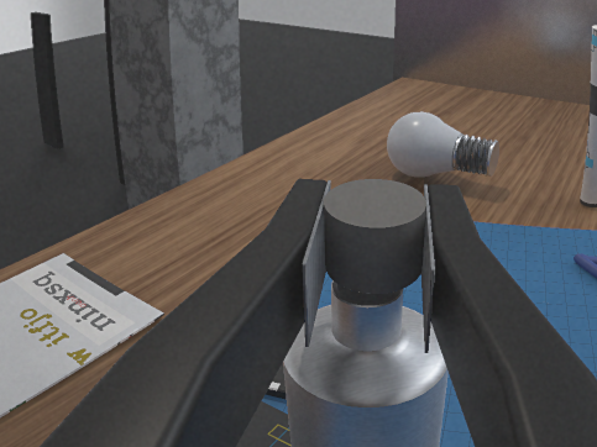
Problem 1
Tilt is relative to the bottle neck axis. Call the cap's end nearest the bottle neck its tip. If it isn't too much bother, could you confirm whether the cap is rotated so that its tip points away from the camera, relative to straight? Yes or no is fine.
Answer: Yes
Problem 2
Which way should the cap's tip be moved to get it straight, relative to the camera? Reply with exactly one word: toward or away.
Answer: toward
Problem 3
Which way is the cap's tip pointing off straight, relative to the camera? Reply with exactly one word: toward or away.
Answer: away
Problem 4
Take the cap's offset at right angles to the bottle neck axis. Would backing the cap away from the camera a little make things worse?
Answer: Yes
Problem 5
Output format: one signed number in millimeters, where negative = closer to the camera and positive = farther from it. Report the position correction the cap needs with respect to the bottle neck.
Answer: -1
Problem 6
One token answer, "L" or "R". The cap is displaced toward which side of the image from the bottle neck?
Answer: R
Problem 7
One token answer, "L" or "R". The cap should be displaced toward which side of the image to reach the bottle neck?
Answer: L
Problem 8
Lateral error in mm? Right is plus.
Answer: 1 mm
